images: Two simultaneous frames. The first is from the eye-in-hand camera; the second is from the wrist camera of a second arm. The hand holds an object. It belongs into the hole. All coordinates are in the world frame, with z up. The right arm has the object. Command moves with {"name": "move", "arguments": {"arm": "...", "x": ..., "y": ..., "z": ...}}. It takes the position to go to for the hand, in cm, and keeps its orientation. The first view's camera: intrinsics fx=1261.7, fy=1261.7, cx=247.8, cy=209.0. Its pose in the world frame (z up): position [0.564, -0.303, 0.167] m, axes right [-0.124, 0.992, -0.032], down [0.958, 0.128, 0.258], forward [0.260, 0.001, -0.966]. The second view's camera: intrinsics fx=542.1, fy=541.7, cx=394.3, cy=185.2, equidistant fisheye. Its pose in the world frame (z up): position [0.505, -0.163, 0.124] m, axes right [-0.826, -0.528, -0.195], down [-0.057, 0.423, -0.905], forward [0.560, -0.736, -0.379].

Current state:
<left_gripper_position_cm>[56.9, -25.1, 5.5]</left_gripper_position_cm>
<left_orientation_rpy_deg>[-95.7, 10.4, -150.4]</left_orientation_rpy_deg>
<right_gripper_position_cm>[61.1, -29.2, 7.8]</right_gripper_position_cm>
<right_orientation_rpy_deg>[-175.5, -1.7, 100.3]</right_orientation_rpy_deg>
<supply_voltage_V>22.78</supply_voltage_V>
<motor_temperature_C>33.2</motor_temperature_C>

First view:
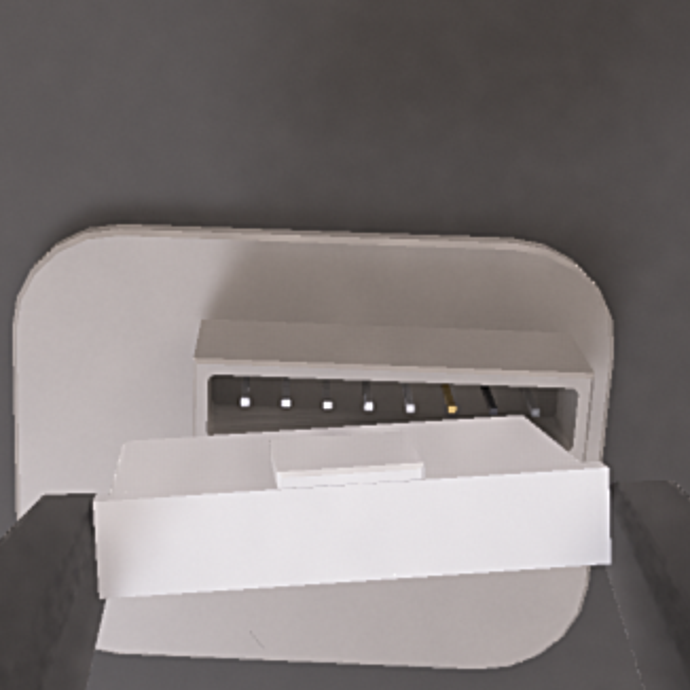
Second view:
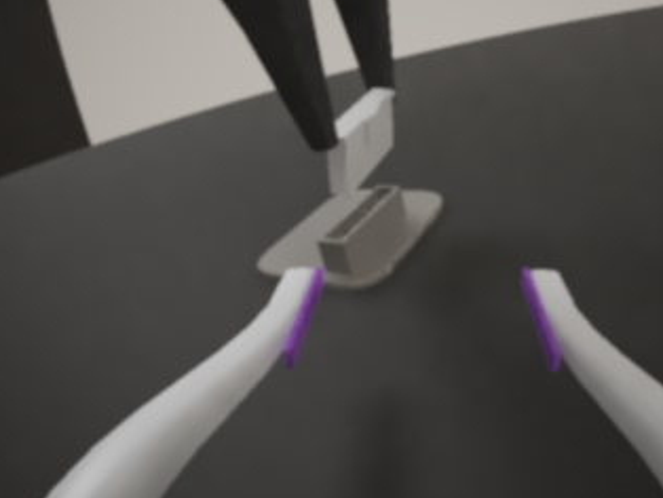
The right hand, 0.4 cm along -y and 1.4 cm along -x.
{"name": "move", "arguments": {"arm": "right", "x": 59.7, "y": -29.6, "z": 7.8}}
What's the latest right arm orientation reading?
[-175.5, -1.7, 100.3]
